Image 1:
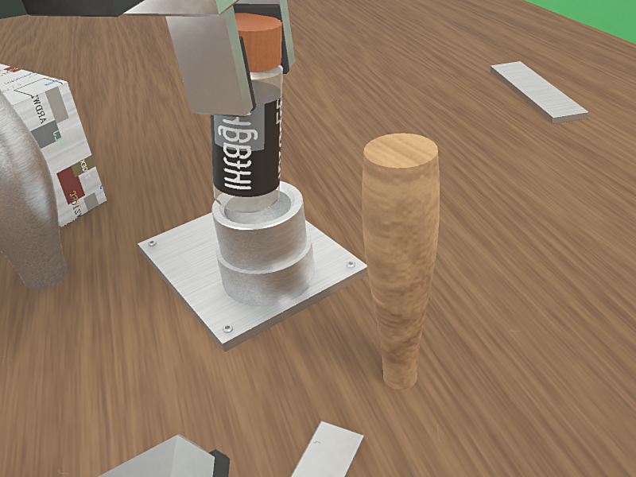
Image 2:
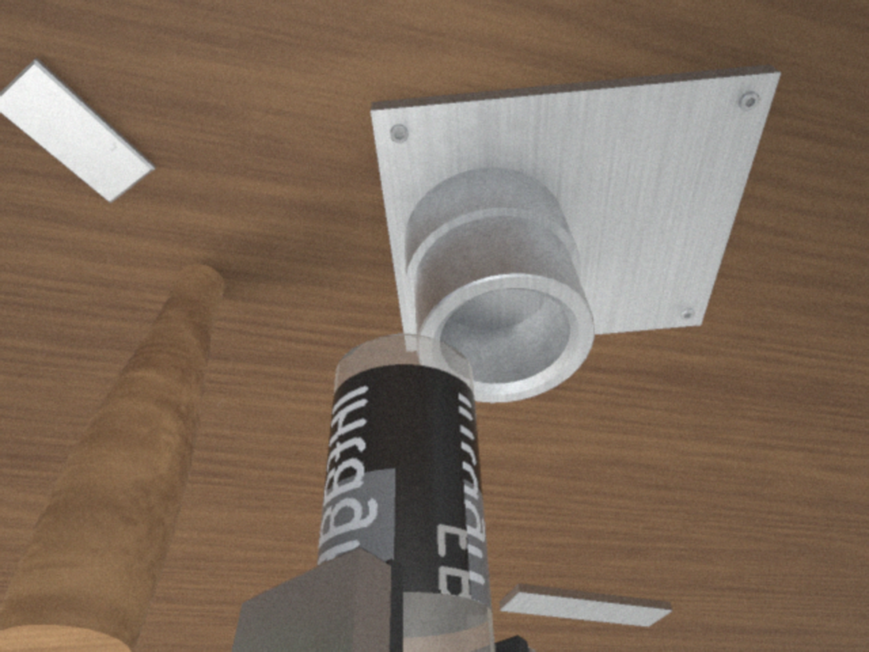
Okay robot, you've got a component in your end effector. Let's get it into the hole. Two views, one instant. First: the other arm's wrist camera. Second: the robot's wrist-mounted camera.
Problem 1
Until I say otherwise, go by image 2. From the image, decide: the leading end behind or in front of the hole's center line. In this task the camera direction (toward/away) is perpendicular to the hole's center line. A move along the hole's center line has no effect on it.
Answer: in front

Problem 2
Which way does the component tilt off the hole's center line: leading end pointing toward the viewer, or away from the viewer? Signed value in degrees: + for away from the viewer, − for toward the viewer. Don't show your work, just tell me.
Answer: -8

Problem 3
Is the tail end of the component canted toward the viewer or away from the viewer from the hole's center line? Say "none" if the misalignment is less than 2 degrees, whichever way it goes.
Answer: away
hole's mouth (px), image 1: (257, 202)
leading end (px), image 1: (246, 199)
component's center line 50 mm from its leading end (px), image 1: (245, 60)
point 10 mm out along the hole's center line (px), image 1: (253, 181)
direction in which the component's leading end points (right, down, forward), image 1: [-0.05, 0.83, 0.55]
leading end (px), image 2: (404, 368)
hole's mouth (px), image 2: (506, 345)
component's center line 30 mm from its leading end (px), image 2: (403, 542)
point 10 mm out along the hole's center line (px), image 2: (513, 381)
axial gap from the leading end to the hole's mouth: 17 mm
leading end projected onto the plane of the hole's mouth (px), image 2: (403, 305)
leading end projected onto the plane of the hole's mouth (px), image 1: (253, 237)

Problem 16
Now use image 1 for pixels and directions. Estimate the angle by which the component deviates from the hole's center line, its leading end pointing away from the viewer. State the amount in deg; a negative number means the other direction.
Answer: -2

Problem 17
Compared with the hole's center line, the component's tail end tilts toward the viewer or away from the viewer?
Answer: away
